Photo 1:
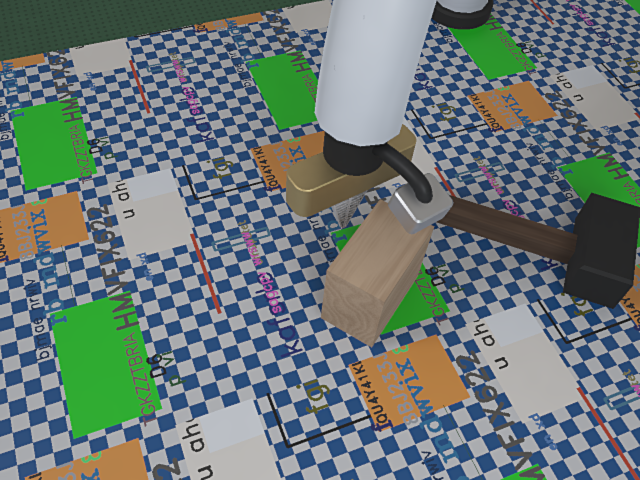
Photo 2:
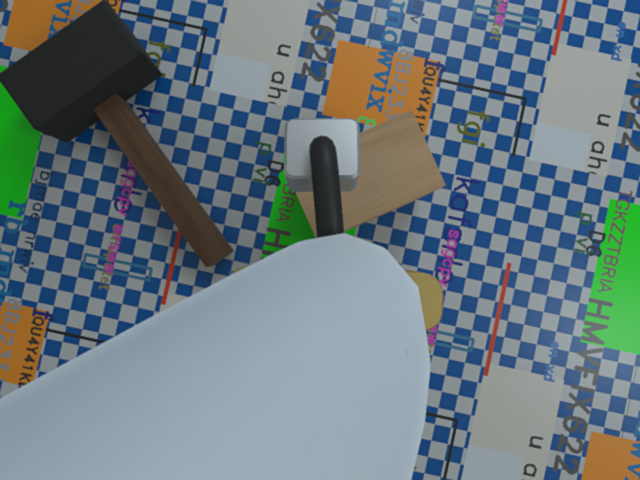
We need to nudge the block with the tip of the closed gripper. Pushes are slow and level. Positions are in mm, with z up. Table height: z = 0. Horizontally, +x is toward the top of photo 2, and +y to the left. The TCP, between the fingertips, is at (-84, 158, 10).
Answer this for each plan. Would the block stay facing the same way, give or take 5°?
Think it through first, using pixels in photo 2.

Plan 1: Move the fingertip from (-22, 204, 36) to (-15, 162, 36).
Center of mass: (359, 184)
Path: (269, 205) to (325, 196)
Looking along the push, its line passes 4 mm right of the center of mass.
That leaves almost no lever to turn it.
Answer: Yes
